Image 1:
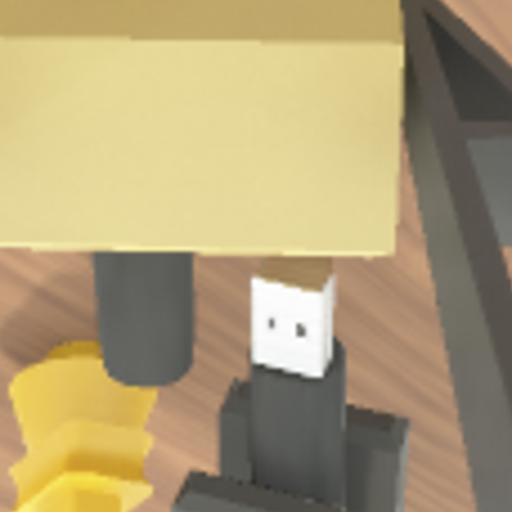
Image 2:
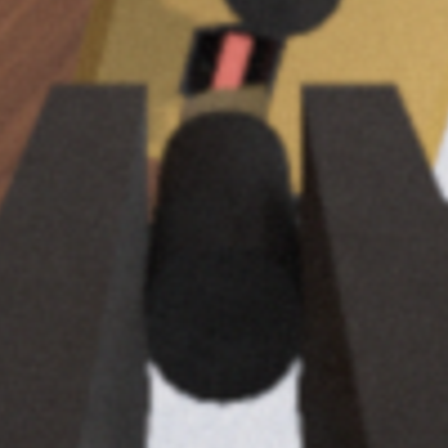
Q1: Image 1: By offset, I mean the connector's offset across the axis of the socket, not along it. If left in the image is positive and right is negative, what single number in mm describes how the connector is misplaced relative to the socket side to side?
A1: -1 mm

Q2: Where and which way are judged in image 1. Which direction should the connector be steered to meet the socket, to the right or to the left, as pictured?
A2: It should be steered to the left.
